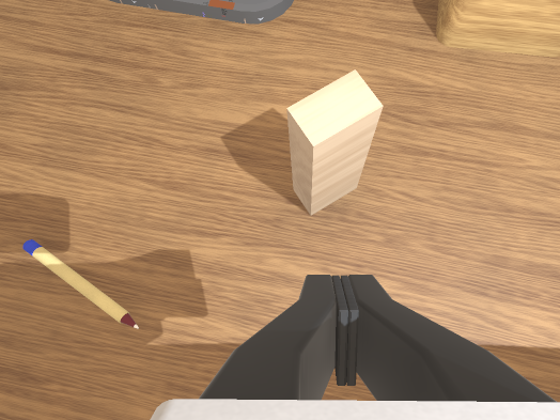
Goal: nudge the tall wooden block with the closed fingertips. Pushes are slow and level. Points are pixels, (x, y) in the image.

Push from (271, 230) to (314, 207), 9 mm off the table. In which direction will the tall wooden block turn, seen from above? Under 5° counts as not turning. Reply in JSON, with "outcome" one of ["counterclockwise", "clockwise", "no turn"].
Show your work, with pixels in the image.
In the image, it goes mostly right.
The center of mass is at (328, 156). Projected to the push's height, it's at (325, 184).
The push's line passes below the center of mass.
Pushing right, below the center of mass, turns it counterclockwise.
Answer: {"outcome": "counterclockwise"}
